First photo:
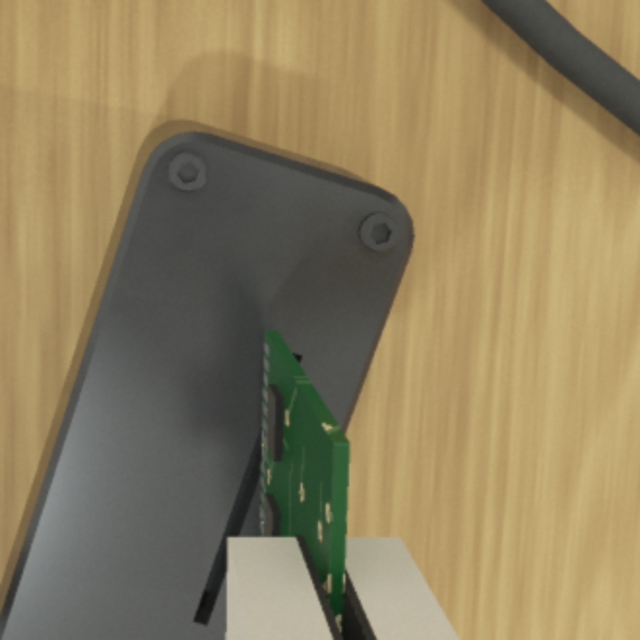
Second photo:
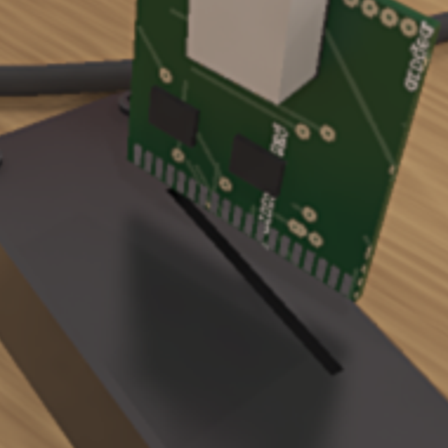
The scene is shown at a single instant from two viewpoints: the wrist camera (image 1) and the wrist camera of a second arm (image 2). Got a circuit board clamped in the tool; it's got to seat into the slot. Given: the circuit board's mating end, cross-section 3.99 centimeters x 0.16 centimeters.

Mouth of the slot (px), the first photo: [246, 491]
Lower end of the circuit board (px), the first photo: [266, 477]
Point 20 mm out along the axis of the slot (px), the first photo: [265, 552]
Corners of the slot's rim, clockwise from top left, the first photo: [287, 351], [302, 355], [207, 626], [192, 621]
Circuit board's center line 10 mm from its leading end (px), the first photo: [279, 507]
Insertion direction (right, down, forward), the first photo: [-0.01, -0.18, 0.98]
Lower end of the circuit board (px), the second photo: [238, 225]
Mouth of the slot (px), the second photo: [249, 274]
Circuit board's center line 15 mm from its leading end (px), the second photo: [252, 141]
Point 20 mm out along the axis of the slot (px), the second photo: [264, 165]
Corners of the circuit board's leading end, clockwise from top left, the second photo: [127, 160], [134, 155], [361, 296], [354, 303]
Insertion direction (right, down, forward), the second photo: [-0.03, 0.65, 0.76]
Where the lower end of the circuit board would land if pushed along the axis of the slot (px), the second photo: [235, 252]
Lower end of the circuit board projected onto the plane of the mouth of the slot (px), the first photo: [261, 463]

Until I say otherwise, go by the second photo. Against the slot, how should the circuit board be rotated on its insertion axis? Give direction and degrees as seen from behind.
Clockwise 18°

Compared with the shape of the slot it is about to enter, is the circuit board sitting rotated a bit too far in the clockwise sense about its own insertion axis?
No

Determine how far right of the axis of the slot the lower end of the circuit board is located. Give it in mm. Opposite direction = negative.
-2

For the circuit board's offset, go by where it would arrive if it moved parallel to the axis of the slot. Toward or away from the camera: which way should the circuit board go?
Toward the camera

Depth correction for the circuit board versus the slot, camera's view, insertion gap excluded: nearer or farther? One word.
nearer
